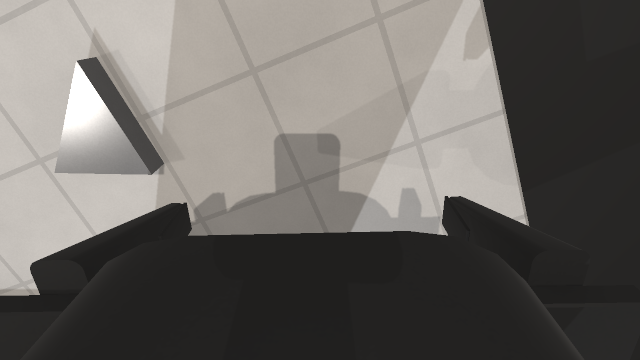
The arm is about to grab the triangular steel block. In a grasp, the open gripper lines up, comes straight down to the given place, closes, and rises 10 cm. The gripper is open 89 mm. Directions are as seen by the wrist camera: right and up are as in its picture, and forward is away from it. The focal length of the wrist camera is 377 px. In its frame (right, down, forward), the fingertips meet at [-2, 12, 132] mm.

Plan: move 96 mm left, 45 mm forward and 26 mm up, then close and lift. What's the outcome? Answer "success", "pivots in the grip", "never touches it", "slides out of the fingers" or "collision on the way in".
success

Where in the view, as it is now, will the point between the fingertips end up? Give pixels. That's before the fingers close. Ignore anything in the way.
[111, 149]

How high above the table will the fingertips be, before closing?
9 mm

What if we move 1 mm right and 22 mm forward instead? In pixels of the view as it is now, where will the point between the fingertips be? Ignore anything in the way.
[319, 208]
